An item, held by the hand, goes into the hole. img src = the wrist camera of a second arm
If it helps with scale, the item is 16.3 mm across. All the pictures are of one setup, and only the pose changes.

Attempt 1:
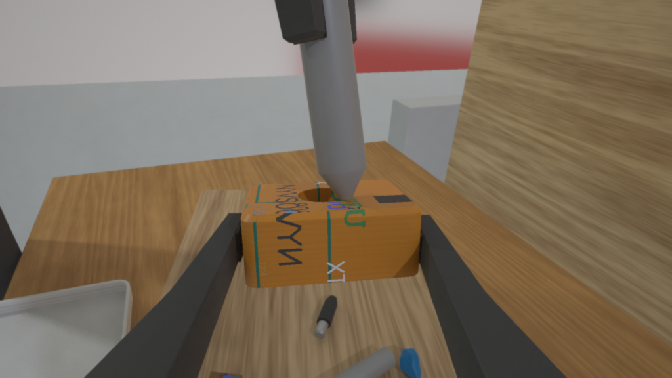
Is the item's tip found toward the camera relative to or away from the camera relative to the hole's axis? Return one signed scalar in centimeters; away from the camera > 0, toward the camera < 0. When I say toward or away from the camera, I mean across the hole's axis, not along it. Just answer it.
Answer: -0.69

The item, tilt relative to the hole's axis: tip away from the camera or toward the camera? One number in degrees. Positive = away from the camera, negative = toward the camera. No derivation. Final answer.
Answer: -3.2

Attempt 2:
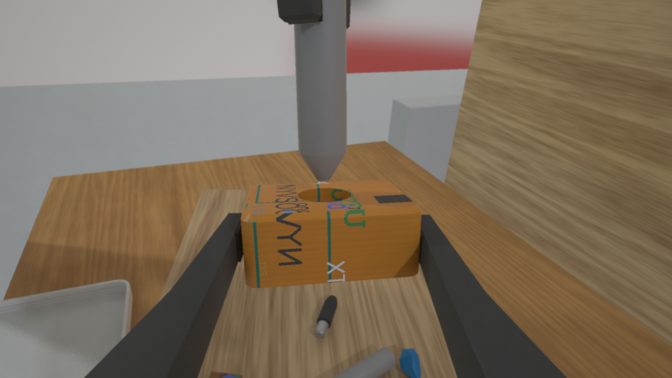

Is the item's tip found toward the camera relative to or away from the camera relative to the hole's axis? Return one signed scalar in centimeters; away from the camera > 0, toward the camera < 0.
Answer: -0.07

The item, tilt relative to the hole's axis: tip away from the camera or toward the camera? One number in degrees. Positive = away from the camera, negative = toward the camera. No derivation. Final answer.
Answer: 0.4

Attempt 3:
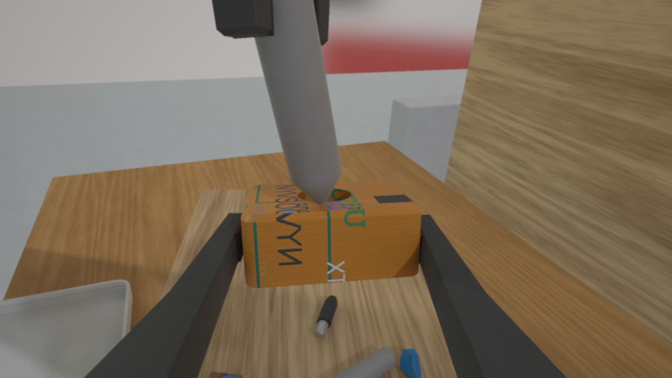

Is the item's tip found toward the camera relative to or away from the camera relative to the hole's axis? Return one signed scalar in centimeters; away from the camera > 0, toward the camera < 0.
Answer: -1.09

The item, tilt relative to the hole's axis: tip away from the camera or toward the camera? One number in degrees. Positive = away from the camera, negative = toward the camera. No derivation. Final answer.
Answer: 17.3

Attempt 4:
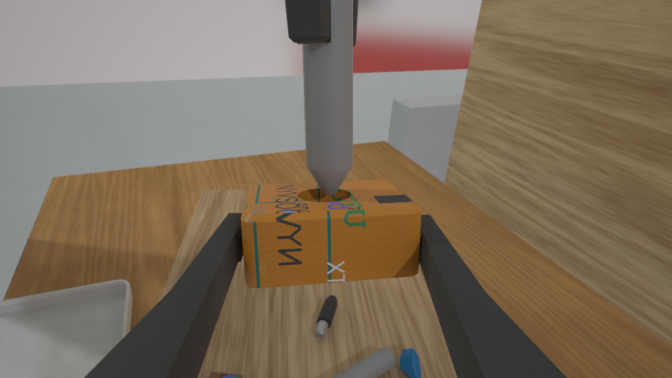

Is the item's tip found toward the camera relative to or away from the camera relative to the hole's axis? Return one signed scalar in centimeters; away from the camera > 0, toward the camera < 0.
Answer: 0.19

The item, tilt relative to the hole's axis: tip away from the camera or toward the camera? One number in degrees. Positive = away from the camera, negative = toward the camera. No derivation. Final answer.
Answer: 0.0

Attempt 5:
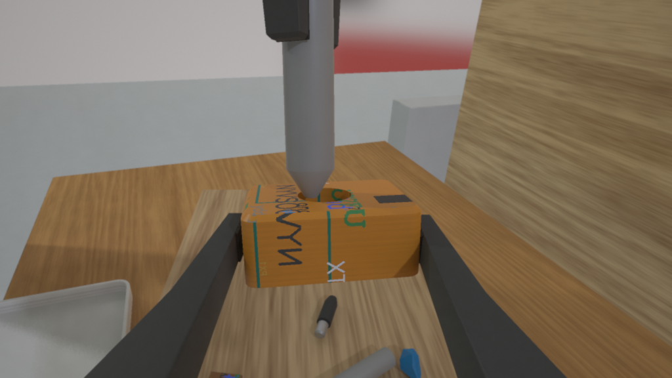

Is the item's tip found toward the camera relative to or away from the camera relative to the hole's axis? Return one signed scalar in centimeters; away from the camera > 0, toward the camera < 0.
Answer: -0.34

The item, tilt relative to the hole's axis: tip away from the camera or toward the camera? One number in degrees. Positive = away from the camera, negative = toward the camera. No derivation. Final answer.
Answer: -3.3
